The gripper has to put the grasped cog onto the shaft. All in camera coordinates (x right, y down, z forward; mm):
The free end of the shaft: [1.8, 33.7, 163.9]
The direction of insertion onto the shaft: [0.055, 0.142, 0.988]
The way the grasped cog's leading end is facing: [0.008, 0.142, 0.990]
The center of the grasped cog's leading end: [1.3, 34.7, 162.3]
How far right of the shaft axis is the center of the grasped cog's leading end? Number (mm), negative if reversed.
-0.4
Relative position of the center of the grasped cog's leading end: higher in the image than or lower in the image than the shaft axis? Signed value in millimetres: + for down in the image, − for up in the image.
+1.2
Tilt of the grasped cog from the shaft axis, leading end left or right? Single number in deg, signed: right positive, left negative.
-3
